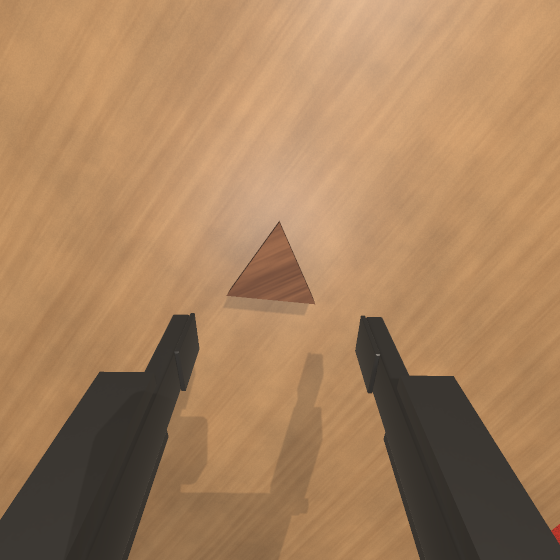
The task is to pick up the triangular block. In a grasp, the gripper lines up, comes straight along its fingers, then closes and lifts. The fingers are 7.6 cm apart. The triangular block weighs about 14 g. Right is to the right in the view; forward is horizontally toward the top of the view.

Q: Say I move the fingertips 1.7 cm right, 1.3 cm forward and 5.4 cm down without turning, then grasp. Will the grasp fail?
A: Yes
